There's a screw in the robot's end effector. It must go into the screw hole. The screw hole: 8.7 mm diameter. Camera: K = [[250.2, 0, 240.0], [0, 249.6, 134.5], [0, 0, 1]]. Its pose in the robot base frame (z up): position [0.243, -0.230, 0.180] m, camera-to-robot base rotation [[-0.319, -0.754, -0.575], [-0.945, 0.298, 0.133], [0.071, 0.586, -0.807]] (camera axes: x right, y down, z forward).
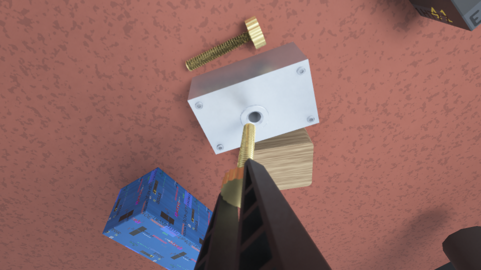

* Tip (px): (249, 127)
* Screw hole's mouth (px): (254, 118)
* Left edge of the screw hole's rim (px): (248, 119)
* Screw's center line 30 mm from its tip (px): (245, 158)
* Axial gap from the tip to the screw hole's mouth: 13.3 mm
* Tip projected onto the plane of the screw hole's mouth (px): (247, 116)

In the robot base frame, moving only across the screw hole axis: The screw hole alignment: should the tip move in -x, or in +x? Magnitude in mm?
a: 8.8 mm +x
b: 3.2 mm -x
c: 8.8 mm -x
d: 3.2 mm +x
b

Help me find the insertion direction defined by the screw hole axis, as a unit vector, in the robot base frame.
[0.00, 0.00, -1.00]

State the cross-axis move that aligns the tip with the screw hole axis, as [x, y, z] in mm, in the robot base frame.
[-3.2, -4.2, 0.0]

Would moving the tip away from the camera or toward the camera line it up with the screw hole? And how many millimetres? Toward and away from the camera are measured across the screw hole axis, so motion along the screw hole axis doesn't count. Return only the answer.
Away, 2.6 mm

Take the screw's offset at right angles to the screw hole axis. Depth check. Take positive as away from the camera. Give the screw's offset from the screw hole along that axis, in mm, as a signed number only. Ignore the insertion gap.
-2.6

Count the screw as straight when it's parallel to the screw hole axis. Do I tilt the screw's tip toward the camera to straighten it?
Yes.

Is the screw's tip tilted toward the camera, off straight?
No.

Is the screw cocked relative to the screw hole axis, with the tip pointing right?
Yes
